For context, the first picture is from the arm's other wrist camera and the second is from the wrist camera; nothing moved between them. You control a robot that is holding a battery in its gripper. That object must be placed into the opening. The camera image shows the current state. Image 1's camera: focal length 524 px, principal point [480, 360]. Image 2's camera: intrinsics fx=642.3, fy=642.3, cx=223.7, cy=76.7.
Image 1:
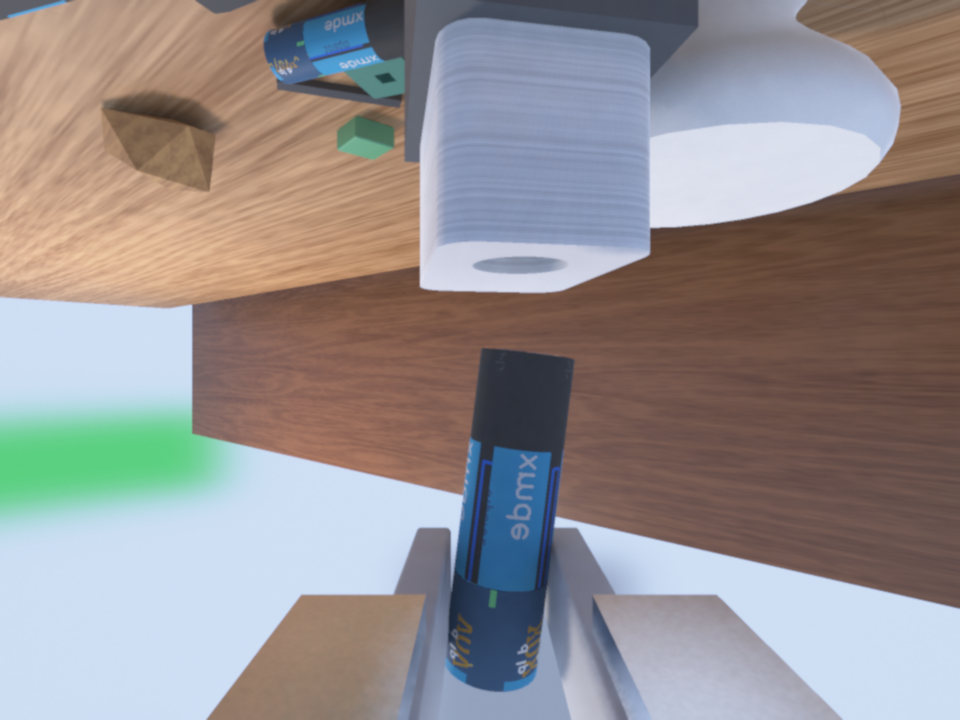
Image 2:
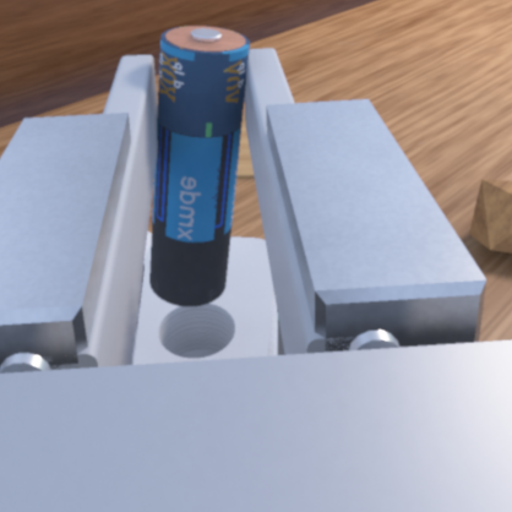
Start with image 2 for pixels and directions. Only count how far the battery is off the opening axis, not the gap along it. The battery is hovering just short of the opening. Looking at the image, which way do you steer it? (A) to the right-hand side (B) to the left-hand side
A

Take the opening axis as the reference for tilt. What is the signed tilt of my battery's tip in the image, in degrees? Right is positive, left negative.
-7°

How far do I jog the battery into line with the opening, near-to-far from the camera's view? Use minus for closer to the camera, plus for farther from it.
+4.2 mm
